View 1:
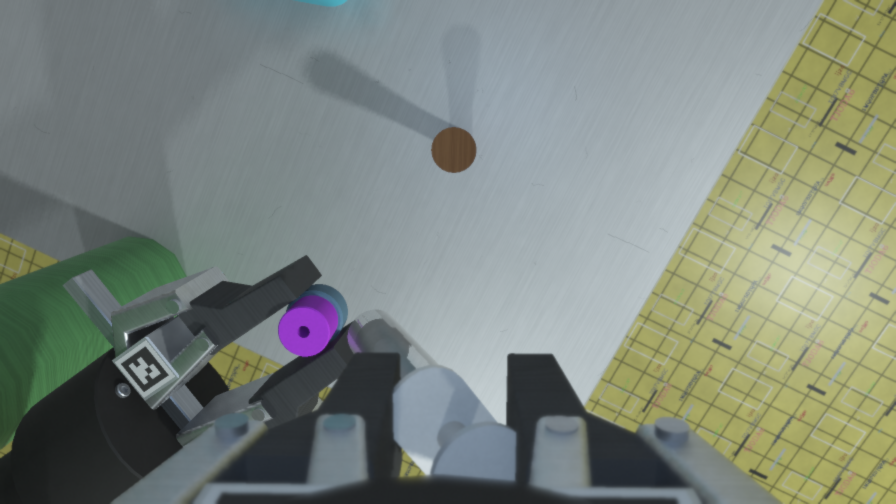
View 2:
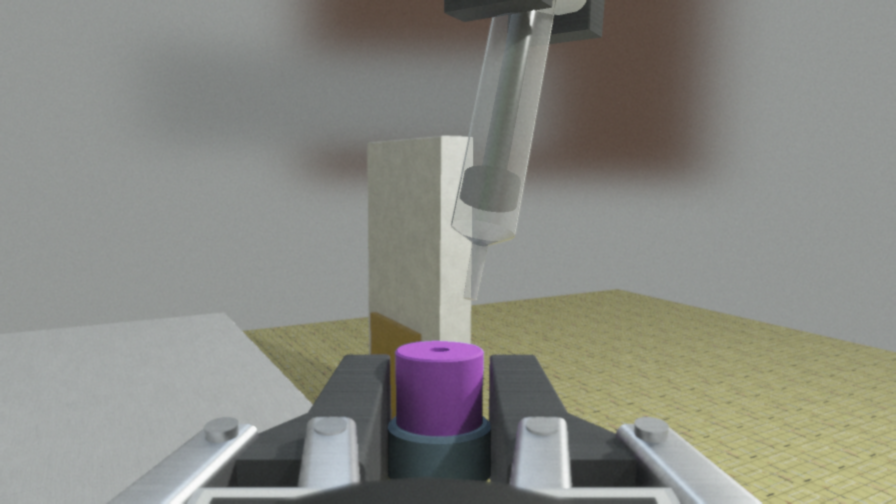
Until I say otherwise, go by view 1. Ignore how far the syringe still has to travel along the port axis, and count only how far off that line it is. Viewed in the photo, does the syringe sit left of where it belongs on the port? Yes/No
No
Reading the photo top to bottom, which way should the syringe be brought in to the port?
Toward the bottom
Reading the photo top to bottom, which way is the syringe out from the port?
Toward the top
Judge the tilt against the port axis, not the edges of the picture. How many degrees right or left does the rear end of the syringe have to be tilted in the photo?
20.7° left.
